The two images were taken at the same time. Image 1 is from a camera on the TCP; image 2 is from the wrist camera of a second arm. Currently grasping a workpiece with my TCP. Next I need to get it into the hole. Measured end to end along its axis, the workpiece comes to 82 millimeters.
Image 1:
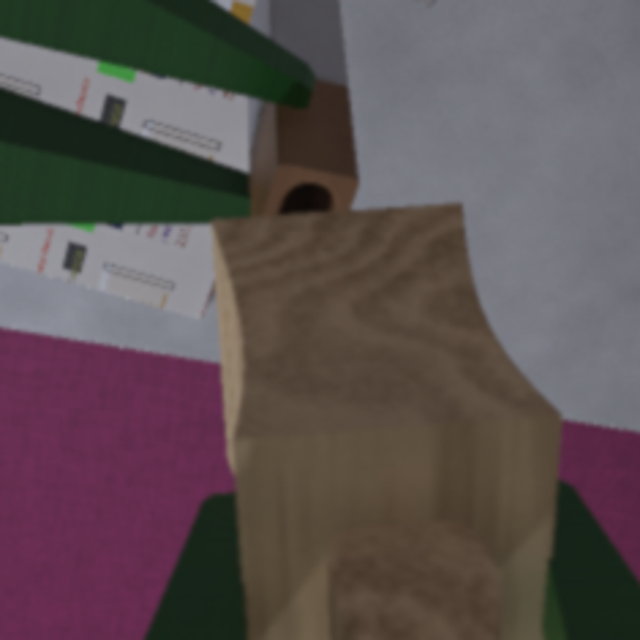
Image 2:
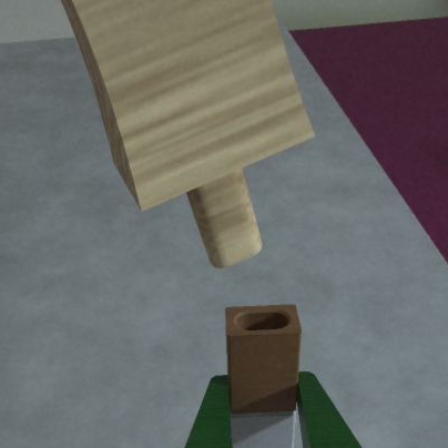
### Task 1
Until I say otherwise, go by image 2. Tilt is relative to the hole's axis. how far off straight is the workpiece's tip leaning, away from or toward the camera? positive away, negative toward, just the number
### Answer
+1.9°

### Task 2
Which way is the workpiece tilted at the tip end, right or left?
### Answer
Right

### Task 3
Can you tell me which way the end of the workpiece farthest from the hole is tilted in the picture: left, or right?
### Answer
Left

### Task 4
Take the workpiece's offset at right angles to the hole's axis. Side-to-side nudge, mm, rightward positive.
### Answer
5.2 mm

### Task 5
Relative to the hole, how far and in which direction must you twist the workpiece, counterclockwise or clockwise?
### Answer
Twist it 16.1° clockwise.

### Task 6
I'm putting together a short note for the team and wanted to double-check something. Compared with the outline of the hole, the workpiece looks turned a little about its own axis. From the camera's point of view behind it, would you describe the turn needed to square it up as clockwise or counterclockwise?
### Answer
Clockwise

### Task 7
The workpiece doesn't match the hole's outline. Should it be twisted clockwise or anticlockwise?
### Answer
clockwise
